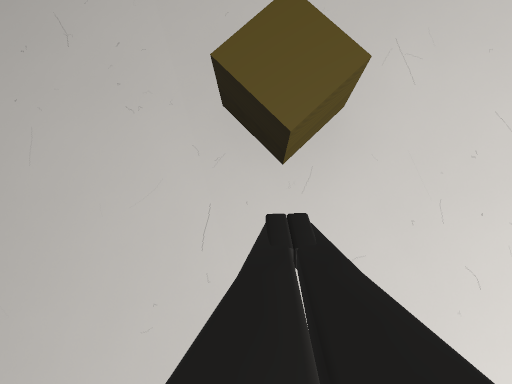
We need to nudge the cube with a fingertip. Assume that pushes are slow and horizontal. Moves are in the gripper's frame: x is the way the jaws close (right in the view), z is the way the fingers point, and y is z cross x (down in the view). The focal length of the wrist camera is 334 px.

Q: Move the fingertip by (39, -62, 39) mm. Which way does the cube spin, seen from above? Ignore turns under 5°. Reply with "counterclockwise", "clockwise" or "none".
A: counterclockwise

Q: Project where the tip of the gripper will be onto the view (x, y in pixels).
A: (375, 40)
